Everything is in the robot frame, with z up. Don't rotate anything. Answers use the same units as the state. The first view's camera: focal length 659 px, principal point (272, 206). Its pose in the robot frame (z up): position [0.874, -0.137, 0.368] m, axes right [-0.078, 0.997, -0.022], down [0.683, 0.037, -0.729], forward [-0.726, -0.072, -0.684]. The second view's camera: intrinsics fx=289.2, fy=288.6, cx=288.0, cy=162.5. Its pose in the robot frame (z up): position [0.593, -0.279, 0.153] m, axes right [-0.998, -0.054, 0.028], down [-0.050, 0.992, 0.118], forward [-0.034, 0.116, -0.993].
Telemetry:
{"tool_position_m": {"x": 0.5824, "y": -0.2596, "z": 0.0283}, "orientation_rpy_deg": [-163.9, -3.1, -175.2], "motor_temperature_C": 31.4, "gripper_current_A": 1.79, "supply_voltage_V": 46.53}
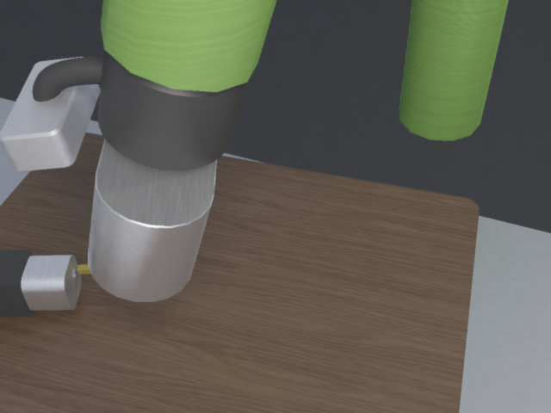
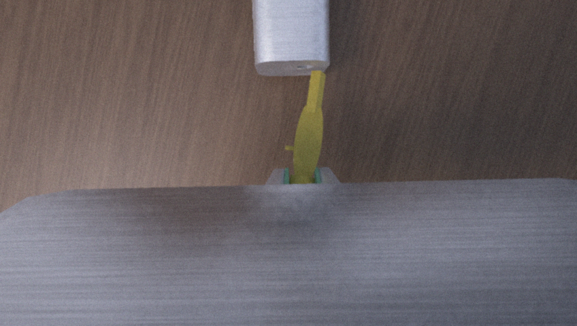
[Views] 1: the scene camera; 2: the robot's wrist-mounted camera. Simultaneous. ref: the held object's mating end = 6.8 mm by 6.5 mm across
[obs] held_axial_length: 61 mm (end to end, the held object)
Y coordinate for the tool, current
-0.2596
